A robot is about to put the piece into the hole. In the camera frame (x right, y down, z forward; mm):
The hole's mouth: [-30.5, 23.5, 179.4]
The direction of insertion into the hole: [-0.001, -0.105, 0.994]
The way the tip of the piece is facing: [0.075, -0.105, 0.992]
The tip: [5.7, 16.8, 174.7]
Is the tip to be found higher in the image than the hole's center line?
Yes

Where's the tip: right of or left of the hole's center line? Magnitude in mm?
Right, 36 mm

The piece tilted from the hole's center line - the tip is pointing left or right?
Right
